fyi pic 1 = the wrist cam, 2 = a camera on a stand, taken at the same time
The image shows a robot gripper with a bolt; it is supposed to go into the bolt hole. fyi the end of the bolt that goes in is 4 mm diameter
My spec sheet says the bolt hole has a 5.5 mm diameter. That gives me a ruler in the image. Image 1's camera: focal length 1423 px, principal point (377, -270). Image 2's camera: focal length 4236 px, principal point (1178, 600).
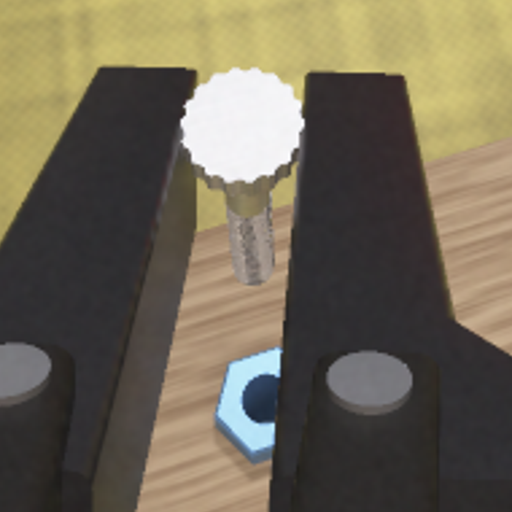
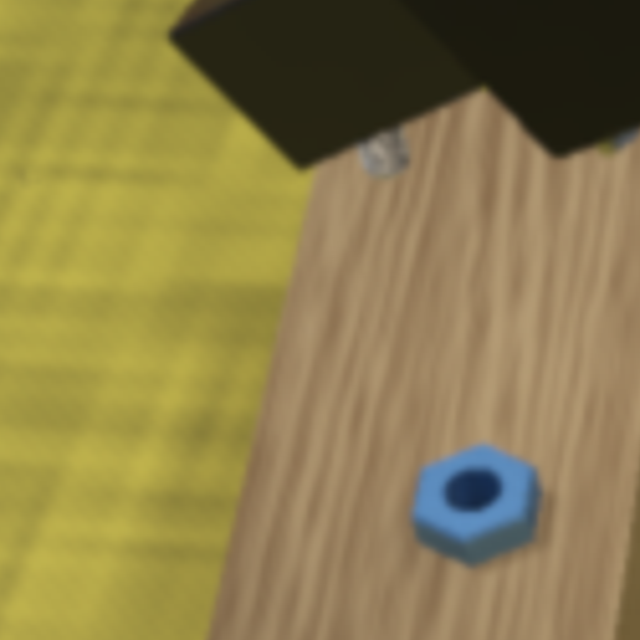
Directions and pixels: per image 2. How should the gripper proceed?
It's lined up and straight, so guide it straight in.
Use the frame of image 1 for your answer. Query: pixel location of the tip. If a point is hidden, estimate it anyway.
(253, 265)
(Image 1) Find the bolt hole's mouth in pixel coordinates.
(265, 398)
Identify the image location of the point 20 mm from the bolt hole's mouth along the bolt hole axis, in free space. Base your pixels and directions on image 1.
(261, 339)
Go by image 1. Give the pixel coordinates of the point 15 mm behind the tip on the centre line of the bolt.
(248, 198)
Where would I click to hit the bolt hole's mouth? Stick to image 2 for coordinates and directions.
(472, 489)
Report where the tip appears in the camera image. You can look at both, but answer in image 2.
(387, 163)
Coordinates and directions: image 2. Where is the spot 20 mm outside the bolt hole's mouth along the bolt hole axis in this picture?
(432, 335)
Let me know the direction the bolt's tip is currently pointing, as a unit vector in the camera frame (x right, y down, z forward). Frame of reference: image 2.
[0.05, 0.65, 0.76]
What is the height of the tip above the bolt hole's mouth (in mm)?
41
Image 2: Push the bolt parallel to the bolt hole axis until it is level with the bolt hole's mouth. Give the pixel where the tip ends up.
(474, 491)
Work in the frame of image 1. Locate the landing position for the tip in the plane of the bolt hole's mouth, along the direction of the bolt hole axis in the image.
(264, 400)
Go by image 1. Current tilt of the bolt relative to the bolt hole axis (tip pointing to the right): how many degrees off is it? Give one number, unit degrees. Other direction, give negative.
0
